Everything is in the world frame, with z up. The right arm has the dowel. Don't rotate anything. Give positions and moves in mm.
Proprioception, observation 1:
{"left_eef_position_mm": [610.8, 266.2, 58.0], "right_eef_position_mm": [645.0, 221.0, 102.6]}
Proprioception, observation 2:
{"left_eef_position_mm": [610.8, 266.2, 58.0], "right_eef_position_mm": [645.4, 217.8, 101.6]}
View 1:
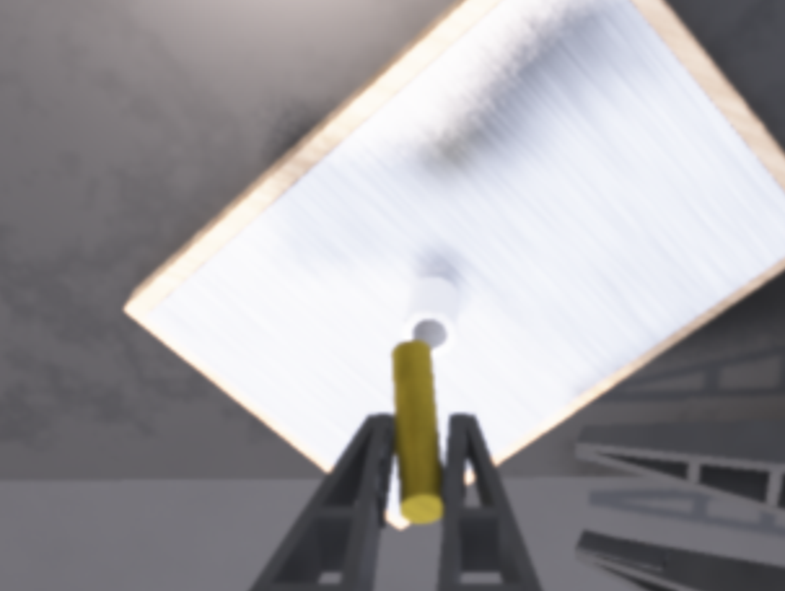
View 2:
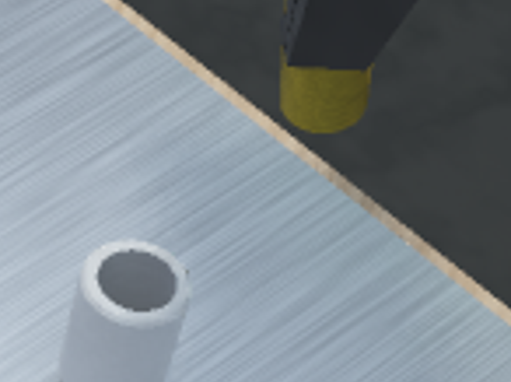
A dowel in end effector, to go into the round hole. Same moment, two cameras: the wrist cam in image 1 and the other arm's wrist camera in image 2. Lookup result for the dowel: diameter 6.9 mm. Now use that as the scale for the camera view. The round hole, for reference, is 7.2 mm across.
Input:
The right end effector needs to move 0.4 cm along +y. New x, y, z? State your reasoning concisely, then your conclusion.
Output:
Now at [645.4, 217.8, 101.6]
Move by [0.0, 4.0, 0.0]
x: 645.4 + 0.0 = 645.4
y: 217.8 + 4.0 = 221.8
z: 101.6 + 0.0 = 101.6
Answer: [645.4, 221.8, 101.6]
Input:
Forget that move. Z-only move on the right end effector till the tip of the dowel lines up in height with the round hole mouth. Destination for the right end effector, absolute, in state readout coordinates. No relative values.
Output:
[645.4, 217.8, 79.1]
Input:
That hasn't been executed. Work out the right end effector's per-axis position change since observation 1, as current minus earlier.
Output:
[0.4, -3.2, -1.0]
